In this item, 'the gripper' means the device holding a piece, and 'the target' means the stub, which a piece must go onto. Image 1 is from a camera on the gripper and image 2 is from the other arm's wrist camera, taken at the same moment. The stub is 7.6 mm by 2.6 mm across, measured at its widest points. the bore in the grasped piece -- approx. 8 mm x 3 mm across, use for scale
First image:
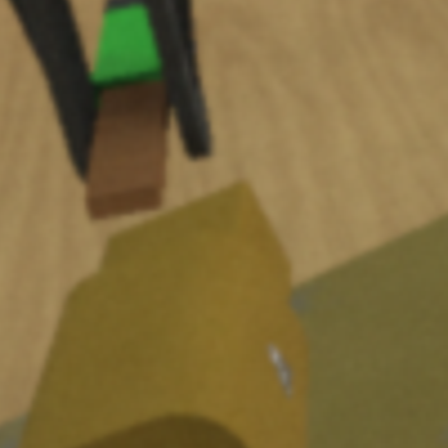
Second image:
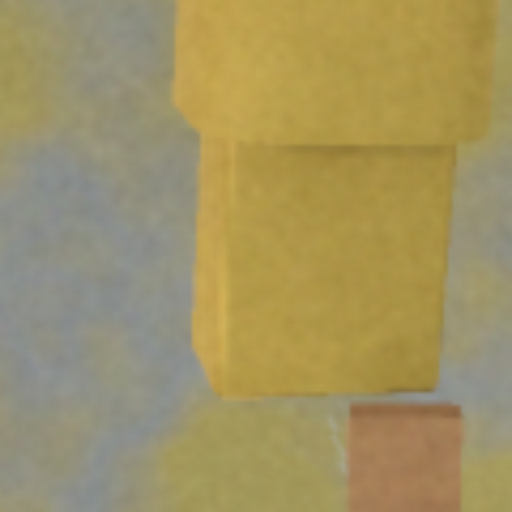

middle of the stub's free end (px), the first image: (123,203)
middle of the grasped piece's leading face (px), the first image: (199,253)
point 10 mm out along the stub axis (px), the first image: (117,246)
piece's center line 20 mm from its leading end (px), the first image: (183,343)
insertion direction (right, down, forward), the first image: [0.09, -0.32, 0.94]
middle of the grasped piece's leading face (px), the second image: (311,369)
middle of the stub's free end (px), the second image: (405,410)
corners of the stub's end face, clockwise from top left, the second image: (348,403), (459,404), (462,417), (349,415)
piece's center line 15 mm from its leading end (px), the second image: (323,167)
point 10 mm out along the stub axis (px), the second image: (407,268)
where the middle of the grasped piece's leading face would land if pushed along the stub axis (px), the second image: (311,378)
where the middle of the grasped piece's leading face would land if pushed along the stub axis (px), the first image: (199,250)
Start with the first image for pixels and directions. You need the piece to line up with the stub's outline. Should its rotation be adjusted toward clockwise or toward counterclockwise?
It should be adjusted toward clockwise.
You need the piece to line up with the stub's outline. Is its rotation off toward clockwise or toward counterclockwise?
It's off toward counterclockwise.
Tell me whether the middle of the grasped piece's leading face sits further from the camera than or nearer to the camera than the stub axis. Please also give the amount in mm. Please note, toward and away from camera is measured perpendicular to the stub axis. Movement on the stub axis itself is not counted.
4 mm further
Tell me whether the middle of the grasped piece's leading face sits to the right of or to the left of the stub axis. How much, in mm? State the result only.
8 mm right
